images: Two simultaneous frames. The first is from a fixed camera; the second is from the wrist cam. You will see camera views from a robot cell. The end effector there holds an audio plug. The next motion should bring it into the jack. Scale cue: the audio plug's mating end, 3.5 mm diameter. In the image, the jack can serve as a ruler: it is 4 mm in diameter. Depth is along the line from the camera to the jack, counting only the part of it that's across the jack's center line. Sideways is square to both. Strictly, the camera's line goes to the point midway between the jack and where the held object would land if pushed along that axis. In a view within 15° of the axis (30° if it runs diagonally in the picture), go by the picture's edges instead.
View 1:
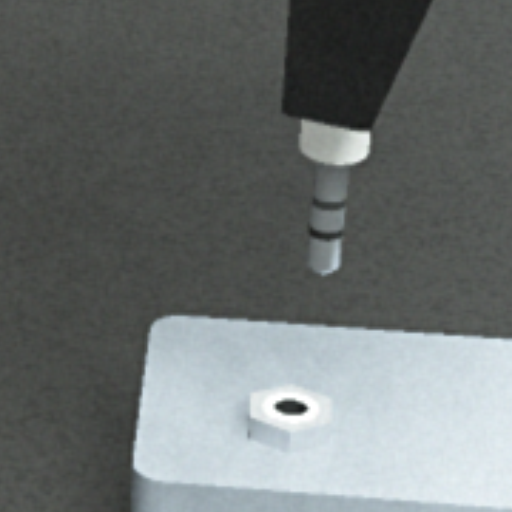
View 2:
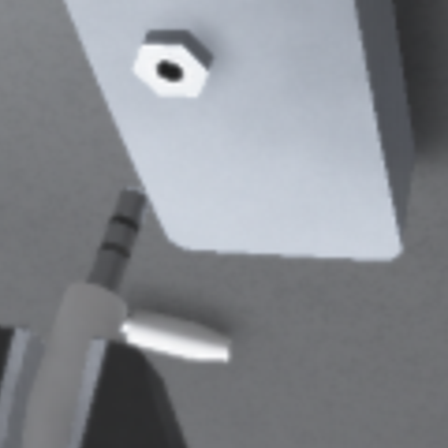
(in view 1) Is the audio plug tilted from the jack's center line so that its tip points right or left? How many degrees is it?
Left, 1°

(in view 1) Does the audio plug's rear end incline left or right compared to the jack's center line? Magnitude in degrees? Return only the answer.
Right, 1°

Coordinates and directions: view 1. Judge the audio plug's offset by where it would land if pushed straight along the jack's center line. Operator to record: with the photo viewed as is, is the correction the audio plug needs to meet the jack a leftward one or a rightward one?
Leftward

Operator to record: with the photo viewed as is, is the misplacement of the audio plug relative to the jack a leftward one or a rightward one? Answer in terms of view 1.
Rightward

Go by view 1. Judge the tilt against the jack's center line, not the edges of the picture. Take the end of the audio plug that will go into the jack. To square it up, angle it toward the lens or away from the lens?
Toward the lens

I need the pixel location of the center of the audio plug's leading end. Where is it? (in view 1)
(322, 267)

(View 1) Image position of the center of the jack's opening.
(291, 407)

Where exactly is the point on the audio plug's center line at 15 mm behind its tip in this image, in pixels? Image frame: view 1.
(334, 139)

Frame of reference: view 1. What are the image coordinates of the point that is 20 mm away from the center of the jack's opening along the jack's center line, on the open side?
(304, 239)

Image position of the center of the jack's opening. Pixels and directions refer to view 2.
(170, 71)

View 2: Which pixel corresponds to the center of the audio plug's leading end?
(136, 193)

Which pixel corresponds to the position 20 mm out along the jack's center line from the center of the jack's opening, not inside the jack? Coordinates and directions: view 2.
(121, 205)

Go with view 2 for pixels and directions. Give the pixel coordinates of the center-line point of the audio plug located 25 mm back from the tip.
(65, 393)

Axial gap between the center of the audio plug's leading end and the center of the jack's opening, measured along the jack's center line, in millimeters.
16.8 mm

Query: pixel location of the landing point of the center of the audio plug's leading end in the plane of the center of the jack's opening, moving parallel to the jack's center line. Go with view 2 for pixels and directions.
(175, 82)

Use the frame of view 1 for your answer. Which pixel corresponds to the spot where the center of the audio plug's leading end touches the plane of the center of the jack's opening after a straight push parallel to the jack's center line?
(310, 408)

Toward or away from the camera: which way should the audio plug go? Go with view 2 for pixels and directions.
Toward the camera

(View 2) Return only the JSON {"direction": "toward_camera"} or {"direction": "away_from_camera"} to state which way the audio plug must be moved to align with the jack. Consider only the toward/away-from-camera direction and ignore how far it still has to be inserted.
{"direction": "toward_camera"}
